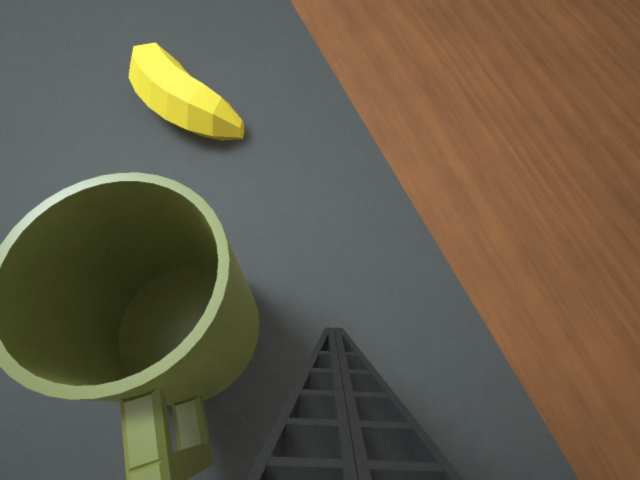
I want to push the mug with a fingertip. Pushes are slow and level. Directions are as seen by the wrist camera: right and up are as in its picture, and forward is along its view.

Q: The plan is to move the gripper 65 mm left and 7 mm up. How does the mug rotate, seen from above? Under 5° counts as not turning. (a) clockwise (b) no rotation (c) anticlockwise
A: b

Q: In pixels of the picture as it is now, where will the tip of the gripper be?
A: (171, 317)

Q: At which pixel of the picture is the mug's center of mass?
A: (165, 324)

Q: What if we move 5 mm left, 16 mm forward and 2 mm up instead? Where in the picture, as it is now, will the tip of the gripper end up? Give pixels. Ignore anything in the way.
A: (320, 321)

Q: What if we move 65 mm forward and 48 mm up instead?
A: (329, 221)

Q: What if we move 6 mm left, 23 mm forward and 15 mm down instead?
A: (317, 355)

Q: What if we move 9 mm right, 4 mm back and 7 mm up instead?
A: (355, 319)

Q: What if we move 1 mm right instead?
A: (336, 334)
